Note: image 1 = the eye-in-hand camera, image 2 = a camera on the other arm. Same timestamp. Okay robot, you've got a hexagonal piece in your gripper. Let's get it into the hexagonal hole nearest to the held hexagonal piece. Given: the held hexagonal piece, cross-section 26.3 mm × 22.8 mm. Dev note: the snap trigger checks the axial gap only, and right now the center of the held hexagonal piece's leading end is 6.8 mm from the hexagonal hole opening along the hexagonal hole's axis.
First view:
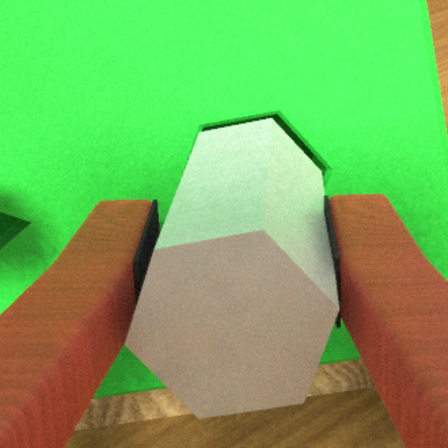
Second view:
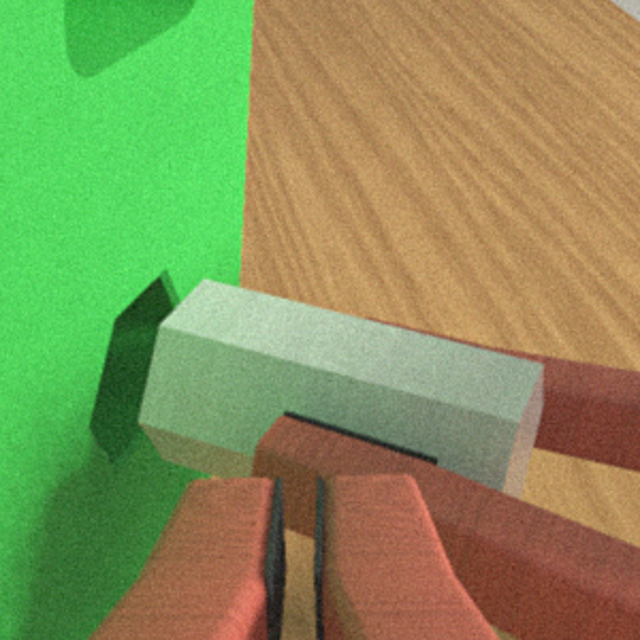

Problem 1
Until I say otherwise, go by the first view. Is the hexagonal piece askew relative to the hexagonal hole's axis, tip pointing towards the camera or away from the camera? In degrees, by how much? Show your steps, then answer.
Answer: Tip at [249, 185]
30 mm back along its center line: [239, 260]
If it were straight, that would be at [244, 264]
The difference has a component of 3.6 px towards the camera
At about 6.48 px/mm, that's 3.6 / 6.48 = 0.6 mm
Its back end leans asin(0.6 / 30) = 1° that way, so its tip points away from the camera
Final answer: away, 1 degree
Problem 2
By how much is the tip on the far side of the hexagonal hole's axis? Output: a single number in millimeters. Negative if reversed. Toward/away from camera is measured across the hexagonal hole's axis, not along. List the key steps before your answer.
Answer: The first view: tip at [249, 185], hexagonal hole at [253, 183]
The second view: tip at [183, 369], hexagonal hole at [141, 370]
Let g be the gap along the axis, d the offset away from the first view's camera, and s the offset to the right in the first view
s ≈ -0.7 mm
In the first view it looks 0.3 mm out along the axis: 0.37 g + 0.93 d + 0.01 s = 0.3
In the second view it looks 5.6 mm out along the axis: 0.92 g + 0.16 d + 0.35 s = 5.6
Solving: g = 6.8 mm, d = -2.4 mm
Final answer: -2.4
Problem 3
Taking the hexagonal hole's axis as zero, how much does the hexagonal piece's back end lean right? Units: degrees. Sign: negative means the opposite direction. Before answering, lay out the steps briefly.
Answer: Tip at [249, 185]
30 mm back along its center line: [239, 260]
If it were straight, that would be at [244, 264]
The difference has a component of 5.6 px left
At about 7.08 px/mm, that's 5.6 / 7.08 = 0.8 mm
Its back end leans asin(0.8 / 30) = 2° that way, so its tip points right
Final answer: -2
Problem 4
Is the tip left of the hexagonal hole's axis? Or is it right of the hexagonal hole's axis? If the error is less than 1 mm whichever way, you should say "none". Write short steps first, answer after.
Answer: Tip at [249, 185], hexagonal hole at [253, 183]
Gap along the axis ≈ 6.8 mm
Pushed straight in, it lands at [250, 171]
Its miss has a component of 3.6 px left
Scale that way ≈ 5.32 px/mm
Offset = 3.6 / 5.32 = 0.7 mm
Final answer: none
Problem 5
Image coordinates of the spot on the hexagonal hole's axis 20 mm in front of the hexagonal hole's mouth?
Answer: [250, 228]
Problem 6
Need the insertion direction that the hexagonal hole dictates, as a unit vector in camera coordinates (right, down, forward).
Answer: [0.06, -0.22, 0.97]
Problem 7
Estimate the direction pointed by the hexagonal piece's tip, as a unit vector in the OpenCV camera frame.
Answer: [0.09, -0.21, 0.97]
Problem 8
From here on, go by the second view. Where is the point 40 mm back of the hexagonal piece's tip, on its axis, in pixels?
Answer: [459, 447]
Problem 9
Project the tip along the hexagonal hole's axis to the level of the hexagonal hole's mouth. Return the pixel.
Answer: [141, 357]
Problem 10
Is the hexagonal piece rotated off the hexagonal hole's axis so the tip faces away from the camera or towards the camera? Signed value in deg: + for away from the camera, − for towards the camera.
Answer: 2
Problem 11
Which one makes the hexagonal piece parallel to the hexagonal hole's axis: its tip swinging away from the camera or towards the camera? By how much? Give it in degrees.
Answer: towards, 2 degrees
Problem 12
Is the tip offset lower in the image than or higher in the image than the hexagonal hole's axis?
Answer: higher
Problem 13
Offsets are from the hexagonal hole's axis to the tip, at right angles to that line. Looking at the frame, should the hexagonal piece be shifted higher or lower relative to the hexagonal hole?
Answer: Lower
